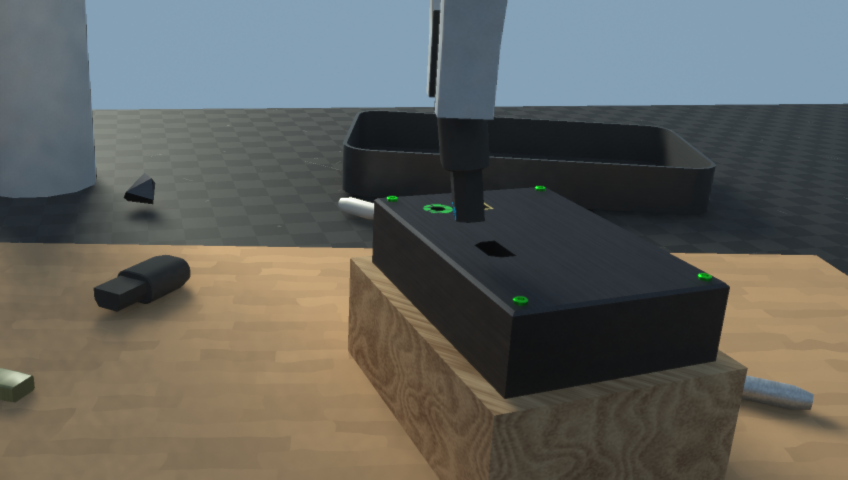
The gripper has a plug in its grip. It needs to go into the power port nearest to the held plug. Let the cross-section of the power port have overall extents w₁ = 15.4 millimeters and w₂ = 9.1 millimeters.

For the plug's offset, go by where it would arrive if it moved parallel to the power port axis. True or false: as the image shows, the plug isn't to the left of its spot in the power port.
False
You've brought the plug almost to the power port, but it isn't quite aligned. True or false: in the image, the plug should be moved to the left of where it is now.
False
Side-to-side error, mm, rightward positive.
-9.1 mm
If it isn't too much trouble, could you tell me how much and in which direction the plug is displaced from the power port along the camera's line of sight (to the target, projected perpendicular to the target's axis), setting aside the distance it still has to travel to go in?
5.3 mm toward the camera
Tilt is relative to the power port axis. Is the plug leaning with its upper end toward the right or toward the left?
Its upper end is leaning toward the left.
